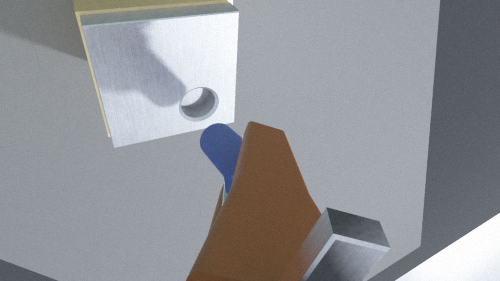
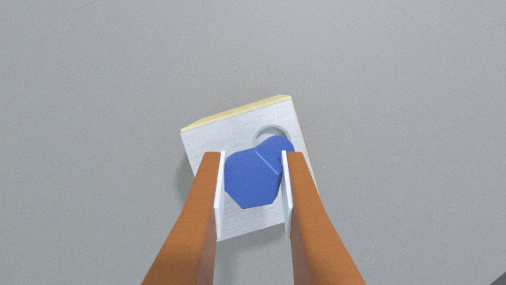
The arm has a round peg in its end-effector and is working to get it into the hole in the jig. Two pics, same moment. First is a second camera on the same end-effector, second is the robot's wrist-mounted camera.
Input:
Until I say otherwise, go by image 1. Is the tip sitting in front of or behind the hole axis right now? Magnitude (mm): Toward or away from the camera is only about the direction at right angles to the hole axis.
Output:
behind, 1 mm

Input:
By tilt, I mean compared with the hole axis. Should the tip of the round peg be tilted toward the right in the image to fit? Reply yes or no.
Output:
yes

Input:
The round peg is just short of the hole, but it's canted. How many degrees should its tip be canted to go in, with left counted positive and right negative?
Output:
-8°

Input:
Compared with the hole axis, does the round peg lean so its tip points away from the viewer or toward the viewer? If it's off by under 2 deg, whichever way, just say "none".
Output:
away

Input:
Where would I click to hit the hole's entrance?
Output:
(199, 104)

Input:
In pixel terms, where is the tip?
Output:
(217, 140)

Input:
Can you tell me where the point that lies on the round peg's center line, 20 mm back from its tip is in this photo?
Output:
(233, 156)

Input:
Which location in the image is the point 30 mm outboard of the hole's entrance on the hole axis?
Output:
(218, 140)

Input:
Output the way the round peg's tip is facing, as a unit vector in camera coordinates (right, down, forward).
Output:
[-0.43, -0.34, 0.84]

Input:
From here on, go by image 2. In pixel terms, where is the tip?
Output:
(277, 152)

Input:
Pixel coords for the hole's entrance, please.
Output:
(271, 143)

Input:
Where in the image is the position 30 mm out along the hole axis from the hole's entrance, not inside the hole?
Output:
(275, 153)

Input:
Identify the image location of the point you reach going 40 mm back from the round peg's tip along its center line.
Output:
(251, 178)

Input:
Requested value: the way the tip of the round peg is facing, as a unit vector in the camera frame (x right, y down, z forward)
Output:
[0.30, -0.19, 0.93]

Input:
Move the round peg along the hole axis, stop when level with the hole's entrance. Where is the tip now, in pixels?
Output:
(273, 143)

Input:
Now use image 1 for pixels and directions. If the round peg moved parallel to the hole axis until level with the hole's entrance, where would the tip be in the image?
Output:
(198, 106)

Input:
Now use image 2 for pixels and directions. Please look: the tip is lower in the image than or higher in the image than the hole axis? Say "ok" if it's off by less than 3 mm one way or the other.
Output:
ok
